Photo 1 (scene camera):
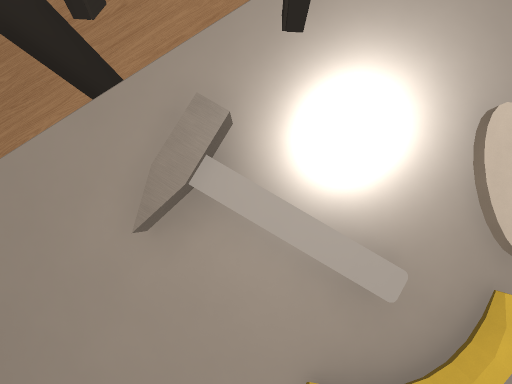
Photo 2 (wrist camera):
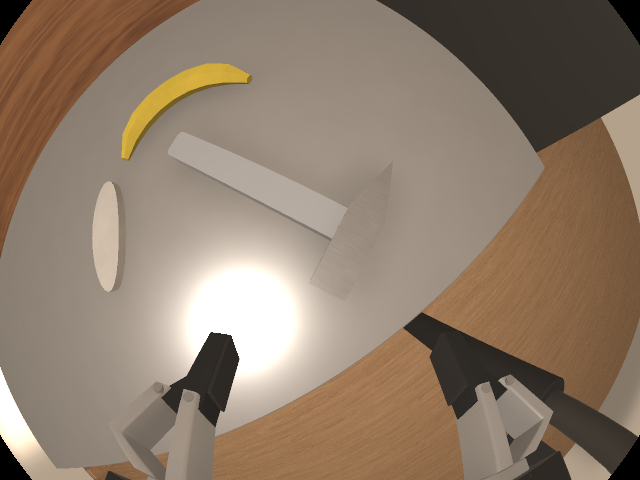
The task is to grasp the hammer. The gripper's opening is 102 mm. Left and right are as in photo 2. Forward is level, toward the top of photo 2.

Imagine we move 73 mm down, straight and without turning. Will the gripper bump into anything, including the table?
No.

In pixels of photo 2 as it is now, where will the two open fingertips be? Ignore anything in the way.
[266, 315] and [393, 315]

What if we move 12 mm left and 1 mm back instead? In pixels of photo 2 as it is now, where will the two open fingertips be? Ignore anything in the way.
[214, 346] and [413, 350]

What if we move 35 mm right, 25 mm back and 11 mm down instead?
[307, 383] and [468, 366]

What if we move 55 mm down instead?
[261, 320] and [401, 320]

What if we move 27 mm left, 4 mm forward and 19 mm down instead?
[205, 324] and [377, 331]

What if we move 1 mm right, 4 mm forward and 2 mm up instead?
[236, 341] and [439, 338]

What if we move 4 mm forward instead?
[235, 339] and [435, 337]

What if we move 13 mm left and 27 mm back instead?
[219, 387] and [407, 391]

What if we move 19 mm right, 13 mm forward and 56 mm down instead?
[287, 304] and [424, 301]
